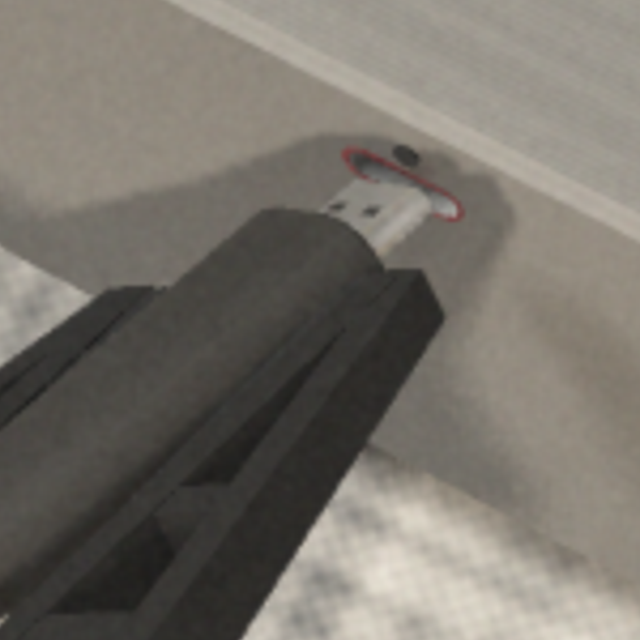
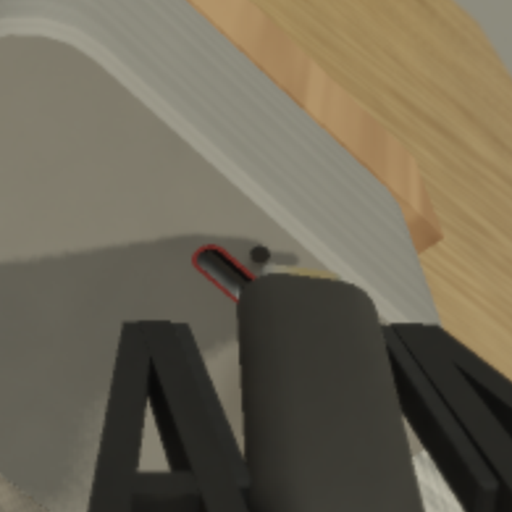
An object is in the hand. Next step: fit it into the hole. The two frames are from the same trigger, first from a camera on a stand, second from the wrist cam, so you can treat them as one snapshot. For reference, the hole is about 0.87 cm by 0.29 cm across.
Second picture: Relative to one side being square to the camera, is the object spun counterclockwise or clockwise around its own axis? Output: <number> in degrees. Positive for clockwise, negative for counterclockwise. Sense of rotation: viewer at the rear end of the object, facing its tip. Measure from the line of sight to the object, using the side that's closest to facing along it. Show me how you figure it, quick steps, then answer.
Across its tip, its midline runs from x=259, y=272 to x=342, y=283
Square to the camera, that would run from x=259, y=281 to x=342, y=273
So it's rolled about 15° clockwise
Final answer: 15
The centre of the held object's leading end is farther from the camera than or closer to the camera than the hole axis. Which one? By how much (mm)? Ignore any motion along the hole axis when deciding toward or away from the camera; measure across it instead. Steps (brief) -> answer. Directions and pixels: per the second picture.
The second picture: tip at x=301, y=277, hole at x=228, y=274
The first picture: tip at x=394, y=196, hole at x=403, y=183
Let g be the gap along the axis, d the offset away from the second picture's camera, and s the offset to the right in the second picture
s ≈ 7.1 mm
In the second picture it looks 1.3 mm out along the axis: 0.66 g + 0.75 d - 0.02 s = 1.3
In the first picture it looks 0.0 mm across the axis (right is positive): 0.95 d + 0.32 s = 0.0
Solving: g = 4.9 mm, d = -2.4 mm
Final answer: Closer, 2.4 mm
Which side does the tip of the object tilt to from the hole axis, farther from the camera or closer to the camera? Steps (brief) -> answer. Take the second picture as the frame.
If it were straight, the object would be seen about 42° from end-on
It's seen about 27° from end-on
Its rear end leans 42 - 27 = 15° closer to the camera, so its tip points farther from the camera
Final answer: Farther
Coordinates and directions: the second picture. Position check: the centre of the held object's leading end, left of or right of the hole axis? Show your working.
Tip at x=301, y=277, hole at x=228, y=274
Gap along the axis ≈ 5.2 mm
Pushed straight in, it lands at x=292, y=244
Its miss has a component of 69.5 px right
Scale that way ≈ 9.72 px/mm
Offset = 69.5 / 9.72 = 7.2 mm
Final answer: Right
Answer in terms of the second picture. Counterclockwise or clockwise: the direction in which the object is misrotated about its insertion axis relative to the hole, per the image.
counterclockwise
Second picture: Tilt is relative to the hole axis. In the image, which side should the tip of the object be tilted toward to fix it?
Left
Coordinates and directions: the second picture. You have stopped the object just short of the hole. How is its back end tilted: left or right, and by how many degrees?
Left, 3°
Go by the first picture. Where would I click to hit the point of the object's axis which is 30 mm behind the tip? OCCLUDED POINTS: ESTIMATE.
x=92, y=455
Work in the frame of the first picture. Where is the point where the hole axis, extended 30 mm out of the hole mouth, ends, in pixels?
x=192, y=514
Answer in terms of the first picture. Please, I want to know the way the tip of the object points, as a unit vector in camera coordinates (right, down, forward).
[0.71, -0.54, 0.45]
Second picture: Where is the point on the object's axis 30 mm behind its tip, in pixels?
x=325, y=445
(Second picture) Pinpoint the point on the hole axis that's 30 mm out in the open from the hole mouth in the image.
x=269, y=498
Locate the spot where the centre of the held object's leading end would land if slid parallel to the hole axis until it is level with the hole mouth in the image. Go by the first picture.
x=430, y=140
